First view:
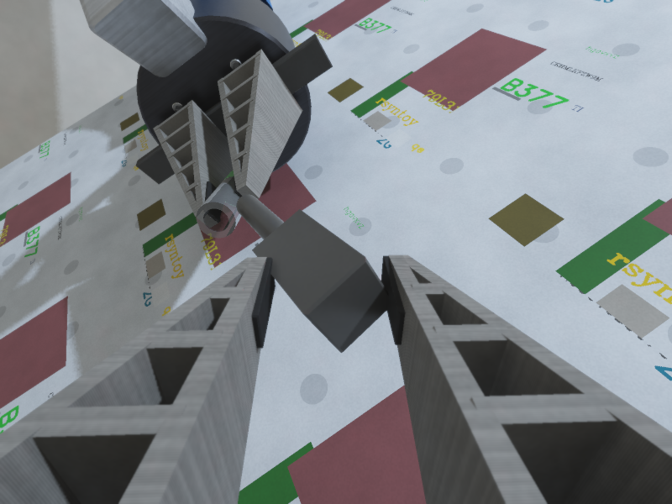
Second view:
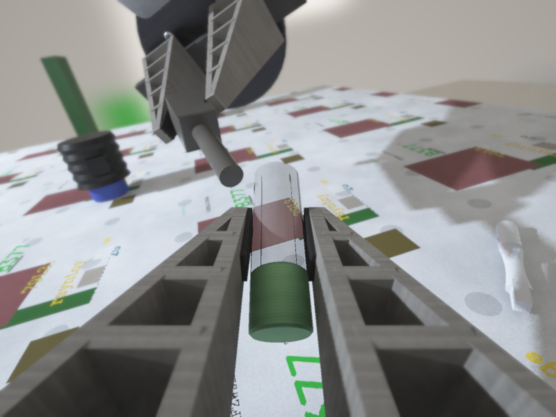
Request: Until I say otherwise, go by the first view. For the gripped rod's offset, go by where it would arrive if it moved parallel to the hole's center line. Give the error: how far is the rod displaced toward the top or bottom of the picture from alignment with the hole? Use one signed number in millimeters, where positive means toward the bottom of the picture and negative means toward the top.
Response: -5.5 mm

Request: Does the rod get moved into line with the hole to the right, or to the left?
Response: left

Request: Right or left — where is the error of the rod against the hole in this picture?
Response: Right

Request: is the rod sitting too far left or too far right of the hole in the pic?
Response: too far right

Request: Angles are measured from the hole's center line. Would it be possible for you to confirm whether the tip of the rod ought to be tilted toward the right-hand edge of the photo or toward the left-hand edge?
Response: It ought to be tilted toward the right-hand edge.
